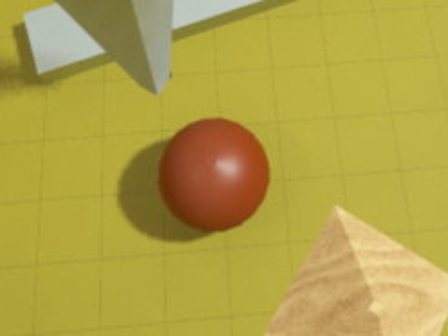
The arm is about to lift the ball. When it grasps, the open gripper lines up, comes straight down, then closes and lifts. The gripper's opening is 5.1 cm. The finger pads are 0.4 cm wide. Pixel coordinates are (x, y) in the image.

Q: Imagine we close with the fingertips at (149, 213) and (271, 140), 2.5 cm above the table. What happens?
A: It's held firmly, and lifts cleanly.
